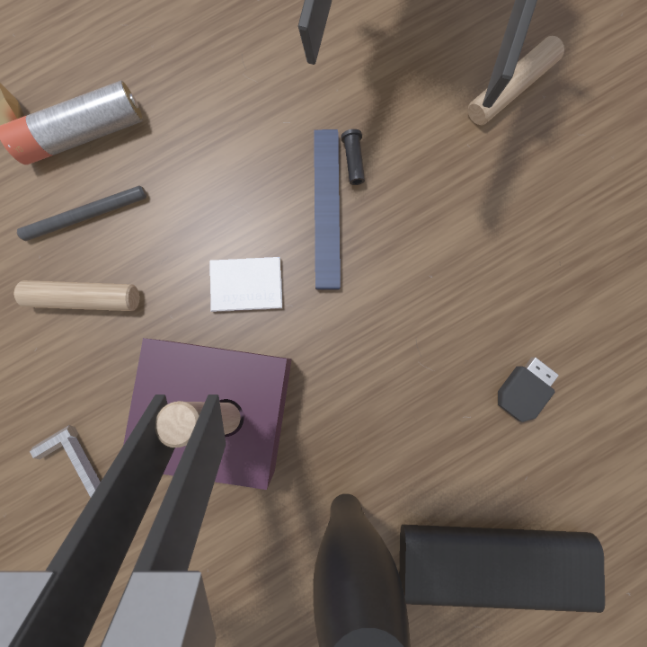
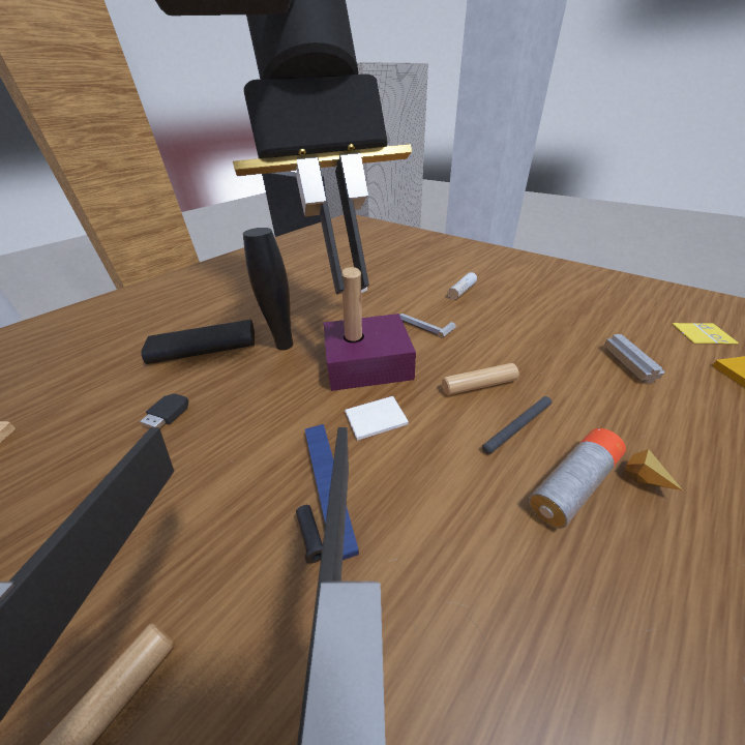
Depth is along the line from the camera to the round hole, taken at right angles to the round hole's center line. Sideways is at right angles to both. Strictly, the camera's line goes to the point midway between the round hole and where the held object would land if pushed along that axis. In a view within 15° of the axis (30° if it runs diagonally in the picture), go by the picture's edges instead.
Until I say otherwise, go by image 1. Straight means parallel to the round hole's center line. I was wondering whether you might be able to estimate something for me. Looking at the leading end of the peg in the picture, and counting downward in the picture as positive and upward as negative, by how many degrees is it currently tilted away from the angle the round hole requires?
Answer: +6°
